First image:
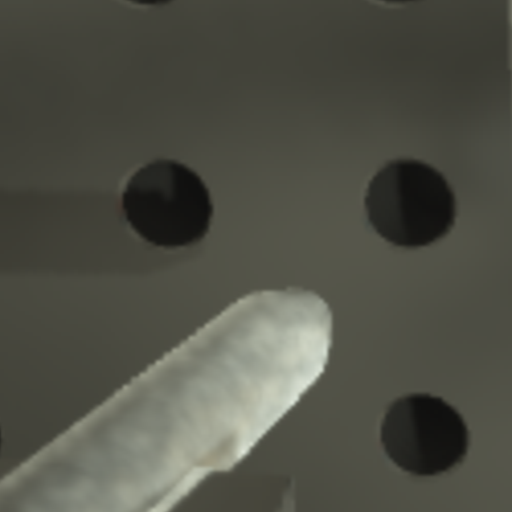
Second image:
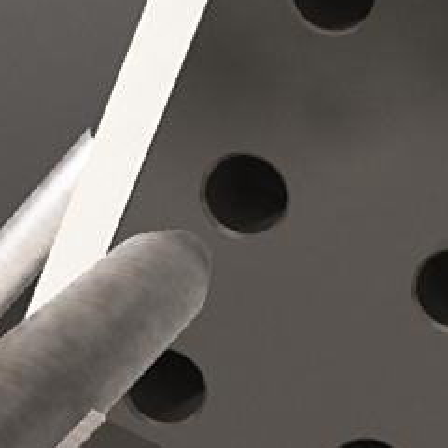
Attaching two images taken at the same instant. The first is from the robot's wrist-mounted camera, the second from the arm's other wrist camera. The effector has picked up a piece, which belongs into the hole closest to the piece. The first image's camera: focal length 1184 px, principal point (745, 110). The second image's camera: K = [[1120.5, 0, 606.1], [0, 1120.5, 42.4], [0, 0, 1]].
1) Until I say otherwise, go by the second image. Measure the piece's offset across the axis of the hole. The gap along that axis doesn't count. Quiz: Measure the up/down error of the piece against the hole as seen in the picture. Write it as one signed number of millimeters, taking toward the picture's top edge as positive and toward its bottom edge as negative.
+3.1 mm
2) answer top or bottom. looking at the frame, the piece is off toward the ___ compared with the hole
top
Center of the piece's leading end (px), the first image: (299, 320)
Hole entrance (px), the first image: (407, 206)
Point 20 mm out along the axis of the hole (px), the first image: (352, 250)
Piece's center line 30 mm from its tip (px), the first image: (151, 452)
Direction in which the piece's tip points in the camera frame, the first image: [0.03, -0.18, 0.98]
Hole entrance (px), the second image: (244, 196)
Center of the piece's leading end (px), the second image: (181, 259)
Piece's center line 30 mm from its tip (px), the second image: (40, 389)
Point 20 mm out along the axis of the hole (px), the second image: (187, 249)
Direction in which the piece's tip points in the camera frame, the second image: [0.03, -0.18, 0.98]
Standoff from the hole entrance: 30.6 mm
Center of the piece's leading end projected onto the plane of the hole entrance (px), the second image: (270, 175)
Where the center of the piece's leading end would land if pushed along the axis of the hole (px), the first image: (393, 238)
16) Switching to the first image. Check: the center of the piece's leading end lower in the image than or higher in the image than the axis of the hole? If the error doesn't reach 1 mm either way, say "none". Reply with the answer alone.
Lower
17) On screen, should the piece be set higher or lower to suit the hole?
higher
